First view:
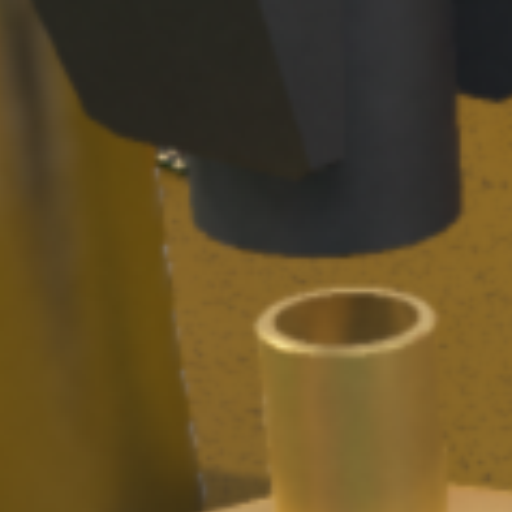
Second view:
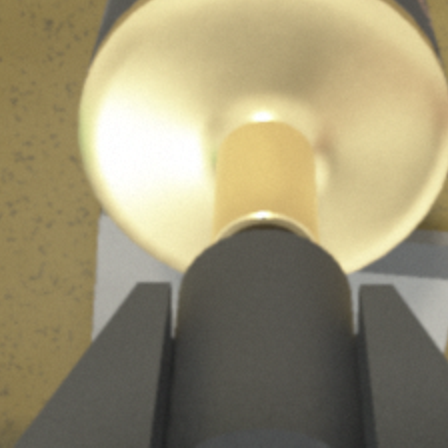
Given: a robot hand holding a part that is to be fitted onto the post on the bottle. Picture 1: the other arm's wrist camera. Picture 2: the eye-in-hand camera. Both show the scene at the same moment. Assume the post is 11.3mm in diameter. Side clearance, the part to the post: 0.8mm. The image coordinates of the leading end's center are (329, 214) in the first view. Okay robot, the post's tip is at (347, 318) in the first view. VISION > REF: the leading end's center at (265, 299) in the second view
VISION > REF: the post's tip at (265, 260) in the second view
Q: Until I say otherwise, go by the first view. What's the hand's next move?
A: It's lined up and straight, so push it straight on.
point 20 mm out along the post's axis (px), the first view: (324, 19)
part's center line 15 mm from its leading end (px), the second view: (264, 414)
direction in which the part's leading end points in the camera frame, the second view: [0.00, -0.41, 0.91]
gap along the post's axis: 7.1 mm
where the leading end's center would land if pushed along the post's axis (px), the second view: (265, 254)
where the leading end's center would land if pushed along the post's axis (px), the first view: (337, 315)
